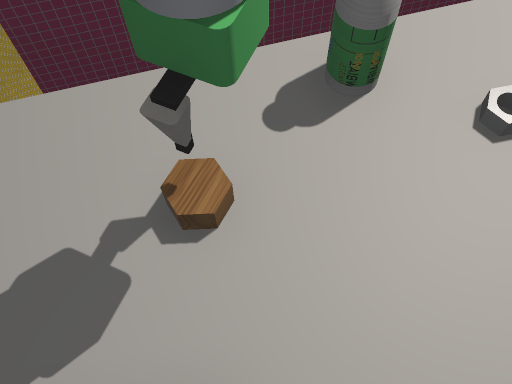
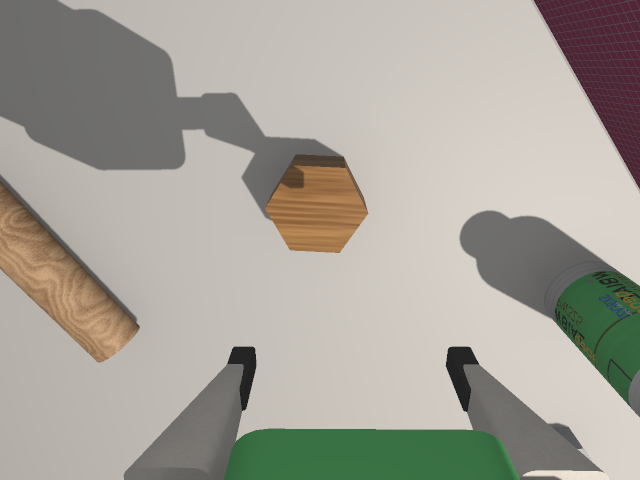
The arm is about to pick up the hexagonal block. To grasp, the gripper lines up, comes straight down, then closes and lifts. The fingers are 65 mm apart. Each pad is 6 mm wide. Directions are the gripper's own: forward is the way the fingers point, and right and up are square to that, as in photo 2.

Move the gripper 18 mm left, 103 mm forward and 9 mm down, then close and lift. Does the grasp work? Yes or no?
No

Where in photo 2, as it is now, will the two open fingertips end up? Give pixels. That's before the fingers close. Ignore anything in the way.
(255, 254) and (366, 253)

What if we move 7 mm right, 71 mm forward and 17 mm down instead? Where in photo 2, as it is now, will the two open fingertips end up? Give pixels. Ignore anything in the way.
(294, 294) and (419, 294)

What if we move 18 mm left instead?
(205, 356) and (394, 356)
